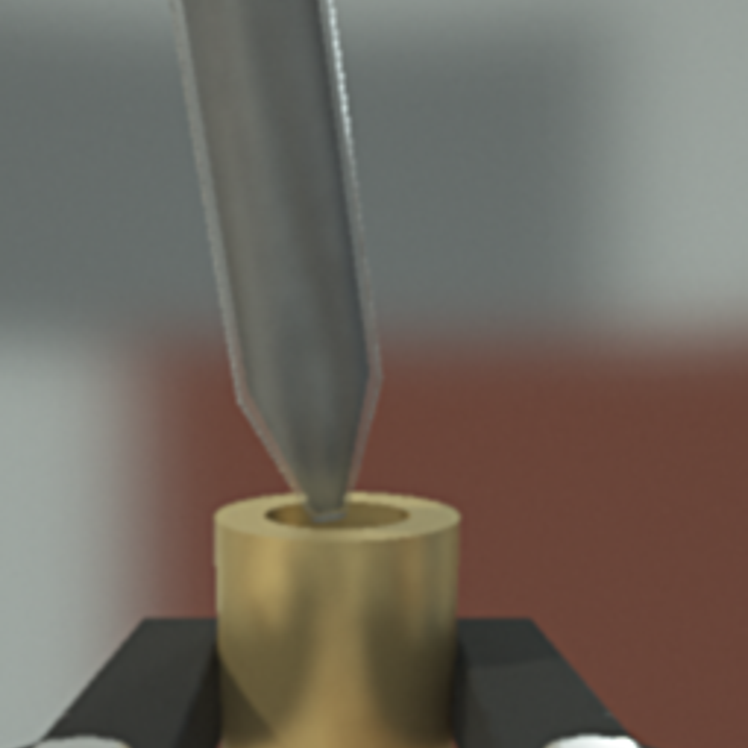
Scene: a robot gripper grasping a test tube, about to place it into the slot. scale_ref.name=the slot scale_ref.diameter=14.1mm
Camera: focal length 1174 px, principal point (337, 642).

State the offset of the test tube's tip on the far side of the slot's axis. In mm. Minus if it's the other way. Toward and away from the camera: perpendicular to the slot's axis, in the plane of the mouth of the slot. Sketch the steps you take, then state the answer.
Leading end at (329, 517), slot at (337, 514)
Gap along the axis ≈ 0.4 mm
Pushed straight in, it lands at (329, 521)
Its miss has a component of 7.2 px closer to the camera
Scale that way ≈ 2.1 px/mm
Offset = 7.2 / 2.1 = 3.4 mm
Final answer: -3.4
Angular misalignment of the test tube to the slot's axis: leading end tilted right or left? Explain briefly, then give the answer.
Leading end at (329, 517)
30 mm back along its center line: (277, 175)
If it were straight, that would be at (328, 170)
The difference has a component of 51.9 px left
At about 11.71 px/mm, that's 51.9 / 11.71 = 4.4 mm
Its back end leans asin(4.4 / 30) = 8° that way, so its leading end points right
Final answer: Right
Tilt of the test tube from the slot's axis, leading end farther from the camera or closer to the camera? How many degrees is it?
0 degrees
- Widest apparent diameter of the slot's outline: 146 px
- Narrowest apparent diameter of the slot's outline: 29 px
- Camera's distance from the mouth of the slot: 11.3 cm
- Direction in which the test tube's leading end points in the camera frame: [0.15, 0.94, 0.29]
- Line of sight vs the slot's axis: 79 degrees
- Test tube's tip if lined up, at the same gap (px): (337, 510)
